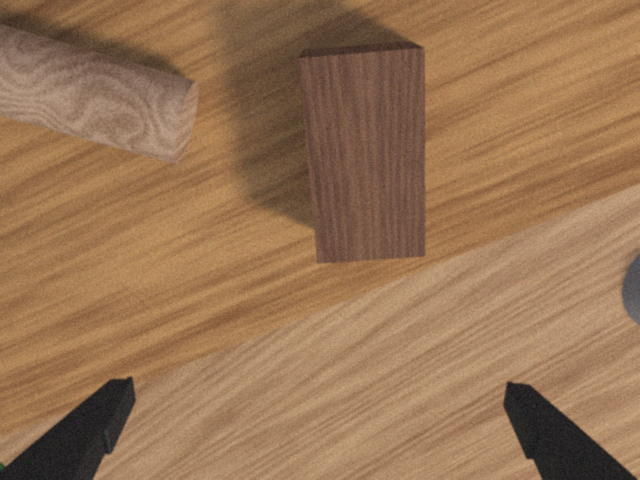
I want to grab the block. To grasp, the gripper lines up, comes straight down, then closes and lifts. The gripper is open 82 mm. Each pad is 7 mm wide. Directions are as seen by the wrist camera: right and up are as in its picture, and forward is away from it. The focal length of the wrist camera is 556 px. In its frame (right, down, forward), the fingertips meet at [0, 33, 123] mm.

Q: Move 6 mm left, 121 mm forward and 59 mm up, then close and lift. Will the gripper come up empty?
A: Yes.
